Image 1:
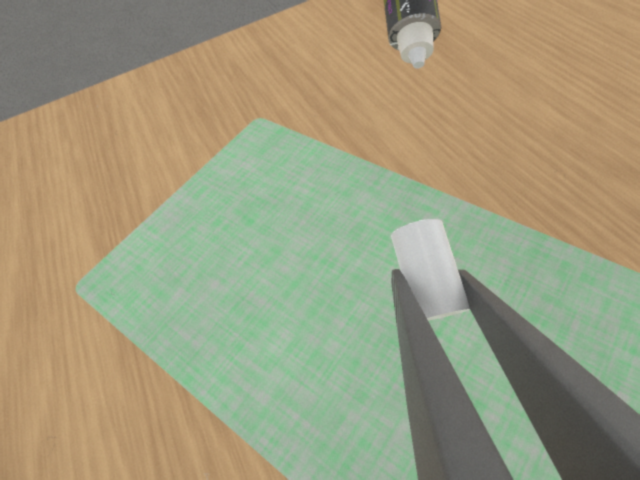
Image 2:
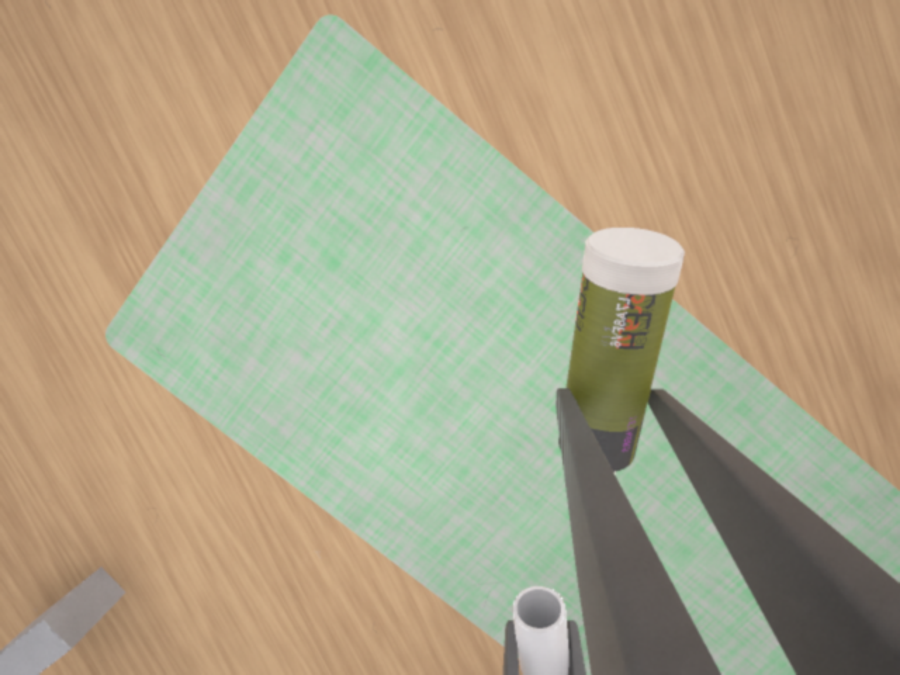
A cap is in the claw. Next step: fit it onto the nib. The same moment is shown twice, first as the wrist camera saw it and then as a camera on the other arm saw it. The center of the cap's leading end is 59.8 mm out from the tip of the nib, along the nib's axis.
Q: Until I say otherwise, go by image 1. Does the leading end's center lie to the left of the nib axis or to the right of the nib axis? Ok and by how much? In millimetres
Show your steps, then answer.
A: Leading end at [416, 228], nib at [418, 64]
Gap along the axis ≈ 59.8 mm
Pushed straight on, it lands at [396, 72]
Its miss has a component of 23.0 px to the left
Scale that way ≈ 2.86 px/mm
Offset = 23.0 / 2.86 = 8.0 mm
So: Left, 8.0 mm
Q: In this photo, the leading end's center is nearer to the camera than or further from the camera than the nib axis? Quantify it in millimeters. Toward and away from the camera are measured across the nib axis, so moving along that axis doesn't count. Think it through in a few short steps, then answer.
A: Image 1: leading end at [416, 228], nib at [418, 64]
Image 2: leading end at [538, 608], nib at [589, 483]
Let g be the gap along the axis, d the offset away from image 1's camera, and s the offset to the right in image 1
s ≈ -8.0 mm
In image 1 it looks 49.6 mm out along the axis: 0.82 g + 0.57 d + 0.02 s = 49.6
In image 2 it looks 42.6 mm out along the axis: 0.72 g - 0.69 d - 0.07 s = 42.6
Solving: g = 59.7 mm, d = 1.4 mm
So: Further, 1.4 mm
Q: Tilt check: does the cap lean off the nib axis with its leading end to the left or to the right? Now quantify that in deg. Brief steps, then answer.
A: Leading end at [416, 228]
20 mm back along its center line: [433, 287]
If it were straight, that would be at [423, 288]
The difference has a component of 10.3 px to the right
At about 3.24 px/mm, that's 10.3 / 3.24 = 3.2 mm
Its rear end leans asin(3.2 / 20) = 9° that way, so its leading end points to the left
So: Left, 9 deg
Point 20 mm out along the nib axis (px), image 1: [425, 114]
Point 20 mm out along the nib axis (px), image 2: [579, 533]
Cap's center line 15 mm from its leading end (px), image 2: [541, 637]
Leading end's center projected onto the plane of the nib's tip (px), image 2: [559, 474]
